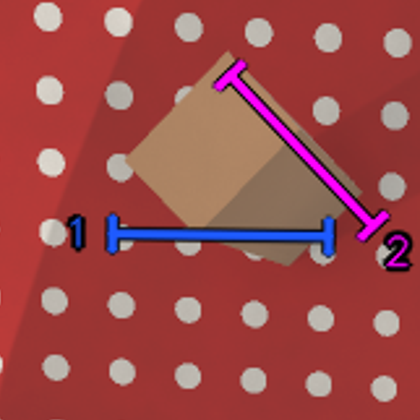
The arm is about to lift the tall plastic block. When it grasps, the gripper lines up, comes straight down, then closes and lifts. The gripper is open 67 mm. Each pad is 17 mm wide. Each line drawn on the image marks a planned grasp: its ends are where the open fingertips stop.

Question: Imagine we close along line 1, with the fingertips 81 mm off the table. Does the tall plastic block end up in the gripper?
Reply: No
